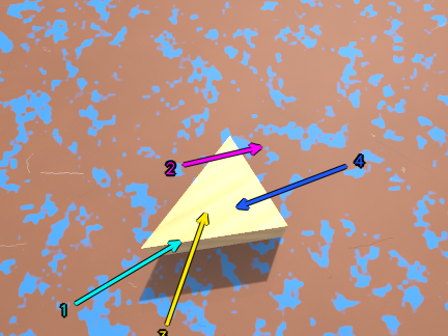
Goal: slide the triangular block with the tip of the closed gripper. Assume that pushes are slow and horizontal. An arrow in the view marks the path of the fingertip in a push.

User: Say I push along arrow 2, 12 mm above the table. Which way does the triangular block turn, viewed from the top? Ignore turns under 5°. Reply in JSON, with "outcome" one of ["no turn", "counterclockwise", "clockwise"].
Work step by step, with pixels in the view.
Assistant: The push goes from (184, 164) to (259, 147).
In the view, it goes mostly right.
The center of mass is at (222, 210).
The push's line passes above the center of mass.
Pushing right, above the center of mass, turns it clockwise.
Answer: {"outcome": "clockwise"}
